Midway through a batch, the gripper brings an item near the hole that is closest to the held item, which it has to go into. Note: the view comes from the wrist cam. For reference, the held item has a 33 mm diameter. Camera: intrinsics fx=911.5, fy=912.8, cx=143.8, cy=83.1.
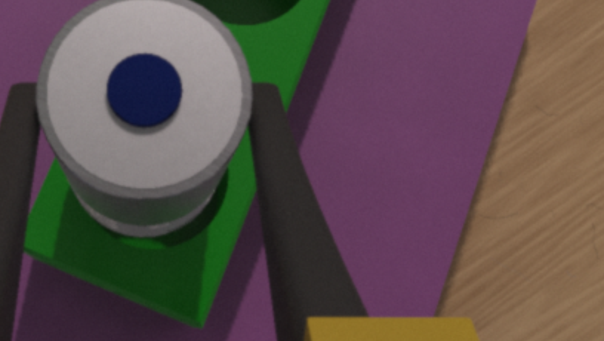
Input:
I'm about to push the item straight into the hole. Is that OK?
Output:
No. Move the item 2 mm right and 1 mm down in the image. Then guide it straight in.
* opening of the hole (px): (153, 172)
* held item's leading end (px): (143, 160)
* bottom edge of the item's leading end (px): (143, 237)
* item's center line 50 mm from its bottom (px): (144, 107)
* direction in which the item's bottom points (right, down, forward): [0.00, 0.25, 0.97]
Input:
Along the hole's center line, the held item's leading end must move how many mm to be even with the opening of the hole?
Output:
Hard to tell when looking along the axis: roughly 0 to 18 mm. A side view would settle it.
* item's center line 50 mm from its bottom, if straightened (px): (144, 107)
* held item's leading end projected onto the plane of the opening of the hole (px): (143, 168)
